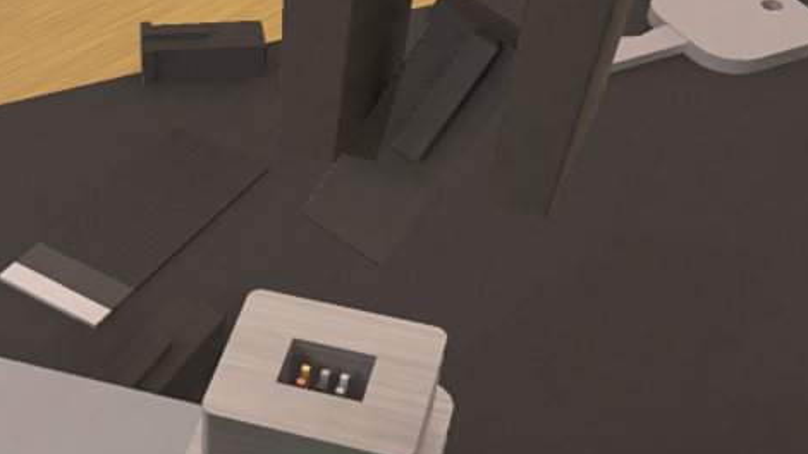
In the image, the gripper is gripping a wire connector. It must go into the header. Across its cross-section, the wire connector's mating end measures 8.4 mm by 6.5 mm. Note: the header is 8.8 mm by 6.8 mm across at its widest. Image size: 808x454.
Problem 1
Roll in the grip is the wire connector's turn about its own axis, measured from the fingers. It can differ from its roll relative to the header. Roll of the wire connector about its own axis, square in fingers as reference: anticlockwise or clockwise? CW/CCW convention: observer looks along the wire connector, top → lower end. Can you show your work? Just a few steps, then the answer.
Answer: Across its lower end, its midline runs from [307, 203] to [385, 255]
Square in the fingers, that would run from [308, 201] to [384, 257]
So it's rolled about 7° anticlockwise
=> anticlockwise

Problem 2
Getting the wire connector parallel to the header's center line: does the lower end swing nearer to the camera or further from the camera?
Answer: further

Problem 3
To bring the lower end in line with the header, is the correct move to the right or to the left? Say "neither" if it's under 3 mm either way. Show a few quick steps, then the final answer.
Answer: Lower end at [346, 229], header at [326, 369]
Gap along the axis ≈ 19.5 mm
Pushed straight in, it lands at [328, 380]
Its miss has a component of 3.1 px to the right
Scale that way ≈ 10.12 px/mm
Offset = 3.1 / 10.12 = 0.3 mm
=> neither

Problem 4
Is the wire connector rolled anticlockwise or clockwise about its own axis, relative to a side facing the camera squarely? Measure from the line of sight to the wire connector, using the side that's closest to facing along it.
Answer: anticlockwise

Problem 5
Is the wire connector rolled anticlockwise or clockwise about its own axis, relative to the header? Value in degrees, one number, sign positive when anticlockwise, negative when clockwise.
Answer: -4

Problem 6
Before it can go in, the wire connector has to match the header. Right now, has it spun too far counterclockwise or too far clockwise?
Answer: clockwise

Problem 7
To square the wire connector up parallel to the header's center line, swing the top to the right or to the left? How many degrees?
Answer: left, 27°

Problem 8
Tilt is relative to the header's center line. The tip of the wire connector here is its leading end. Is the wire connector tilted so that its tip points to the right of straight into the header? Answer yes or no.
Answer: no

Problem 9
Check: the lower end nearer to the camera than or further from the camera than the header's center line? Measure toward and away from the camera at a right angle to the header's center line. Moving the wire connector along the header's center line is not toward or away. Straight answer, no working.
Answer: nearer
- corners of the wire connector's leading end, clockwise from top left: [314, 191], [391, 242], [379, 268], [299, 215]
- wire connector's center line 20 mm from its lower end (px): [477, 45]
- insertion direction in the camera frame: [0.04, 0.70, 0.71]
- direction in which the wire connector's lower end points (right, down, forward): [-0.45, 0.71, 0.54]
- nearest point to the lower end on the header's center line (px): [344, 218]
